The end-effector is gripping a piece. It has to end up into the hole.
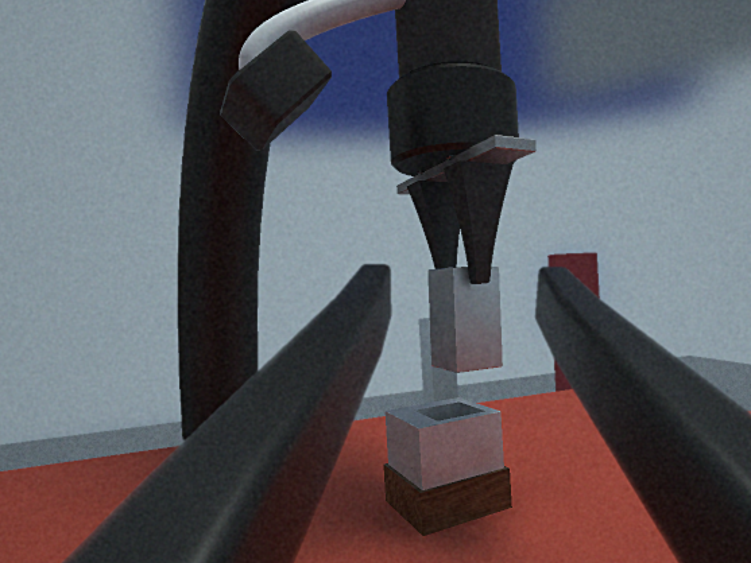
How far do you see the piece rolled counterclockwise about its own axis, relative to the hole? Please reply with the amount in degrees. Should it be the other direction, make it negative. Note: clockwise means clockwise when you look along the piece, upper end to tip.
1

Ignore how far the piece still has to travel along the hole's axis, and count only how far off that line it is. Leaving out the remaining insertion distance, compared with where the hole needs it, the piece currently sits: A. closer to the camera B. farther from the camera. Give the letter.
A

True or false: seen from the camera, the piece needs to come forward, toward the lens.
False

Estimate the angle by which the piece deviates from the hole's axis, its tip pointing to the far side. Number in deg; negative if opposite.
0

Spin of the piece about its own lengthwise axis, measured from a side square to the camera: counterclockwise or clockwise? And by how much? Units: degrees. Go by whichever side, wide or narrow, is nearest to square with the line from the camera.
counterclockwise, 31°

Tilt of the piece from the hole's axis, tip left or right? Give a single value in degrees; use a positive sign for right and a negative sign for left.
-1

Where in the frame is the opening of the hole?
[449, 410]

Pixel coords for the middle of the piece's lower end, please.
[466, 366]

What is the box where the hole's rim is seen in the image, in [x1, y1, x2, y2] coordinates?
[413, 401, 486, 421]

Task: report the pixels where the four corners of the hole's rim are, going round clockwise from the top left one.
[413, 410], [459, 401], [486, 411], [437, 421]

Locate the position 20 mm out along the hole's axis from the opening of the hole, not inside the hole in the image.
[447, 376]

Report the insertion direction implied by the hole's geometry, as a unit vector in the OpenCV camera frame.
[0.06, 1.00, 0.00]

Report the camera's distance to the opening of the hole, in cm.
30.5 cm

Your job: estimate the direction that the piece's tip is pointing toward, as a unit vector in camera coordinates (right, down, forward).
[0.04, 1.00, 0.01]

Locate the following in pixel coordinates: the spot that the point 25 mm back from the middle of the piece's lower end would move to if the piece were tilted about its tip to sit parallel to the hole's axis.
[463, 321]

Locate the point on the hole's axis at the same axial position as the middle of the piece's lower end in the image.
[446, 363]

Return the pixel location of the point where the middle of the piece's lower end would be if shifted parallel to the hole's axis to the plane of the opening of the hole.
[469, 417]
